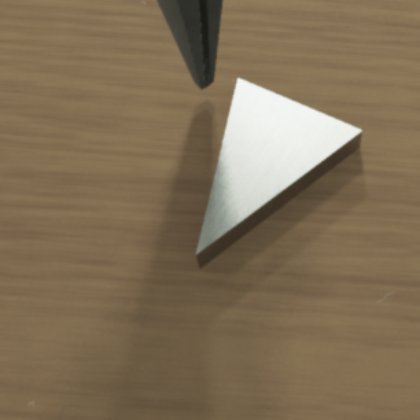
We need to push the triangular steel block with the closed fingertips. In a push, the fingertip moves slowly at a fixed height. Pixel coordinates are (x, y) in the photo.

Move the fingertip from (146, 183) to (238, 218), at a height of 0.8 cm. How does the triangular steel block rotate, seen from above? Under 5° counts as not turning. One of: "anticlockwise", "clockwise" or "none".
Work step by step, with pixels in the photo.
In the photo, it goes mostly right.
The center of mass is at (268, 158).
The push's line passes below the center of mass.
Pushing right, below the center of mass, turns it counterclockwise.
Answer: anticlockwise
